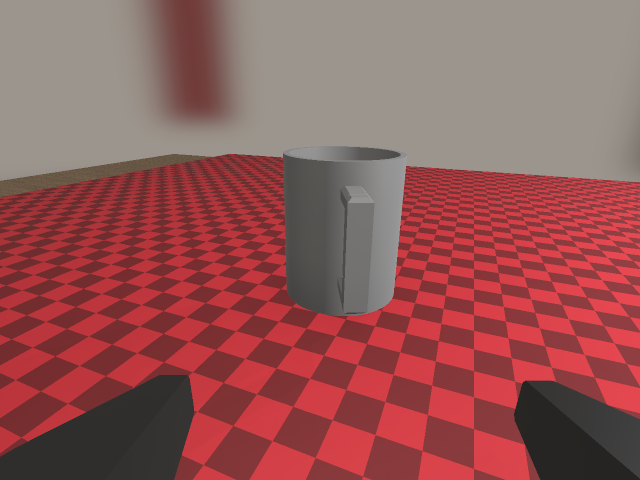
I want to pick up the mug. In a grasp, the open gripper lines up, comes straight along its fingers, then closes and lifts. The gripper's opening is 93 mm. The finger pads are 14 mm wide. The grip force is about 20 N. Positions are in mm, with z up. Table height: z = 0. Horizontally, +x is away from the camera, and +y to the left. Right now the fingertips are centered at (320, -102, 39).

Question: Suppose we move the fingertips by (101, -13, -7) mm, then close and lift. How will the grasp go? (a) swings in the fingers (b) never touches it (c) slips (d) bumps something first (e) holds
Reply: e
